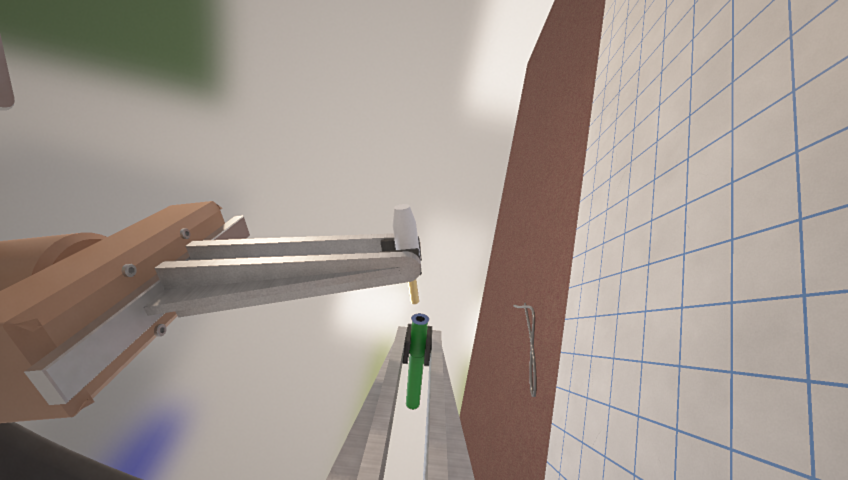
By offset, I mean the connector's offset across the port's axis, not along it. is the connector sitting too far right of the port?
no
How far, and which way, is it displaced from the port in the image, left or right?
3 mm left
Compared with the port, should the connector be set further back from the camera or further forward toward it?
Further forward
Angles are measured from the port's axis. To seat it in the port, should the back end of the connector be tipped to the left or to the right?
right
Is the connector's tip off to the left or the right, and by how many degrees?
The right, 10°
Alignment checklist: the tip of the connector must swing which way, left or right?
left
